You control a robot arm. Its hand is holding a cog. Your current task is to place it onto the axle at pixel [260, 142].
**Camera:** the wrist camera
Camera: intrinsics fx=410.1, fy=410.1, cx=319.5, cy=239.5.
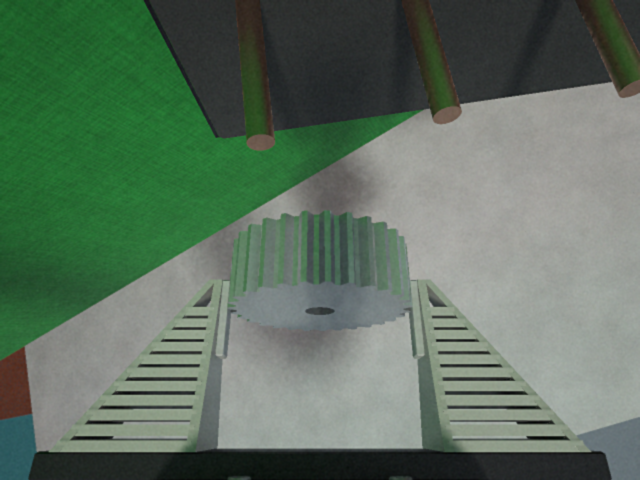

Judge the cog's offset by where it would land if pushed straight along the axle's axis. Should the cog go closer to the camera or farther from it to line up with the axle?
Closer

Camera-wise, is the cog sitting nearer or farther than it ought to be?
farther

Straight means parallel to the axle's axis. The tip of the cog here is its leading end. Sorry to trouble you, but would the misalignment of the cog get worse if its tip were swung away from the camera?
Yes

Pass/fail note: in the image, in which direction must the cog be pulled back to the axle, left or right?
Left

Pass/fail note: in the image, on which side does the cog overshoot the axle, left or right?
Right

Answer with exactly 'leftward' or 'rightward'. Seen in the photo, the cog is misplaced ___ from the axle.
rightward

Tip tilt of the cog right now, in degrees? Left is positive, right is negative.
-7°

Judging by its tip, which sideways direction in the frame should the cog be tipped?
Left

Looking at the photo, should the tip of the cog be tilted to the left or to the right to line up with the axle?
To the left.
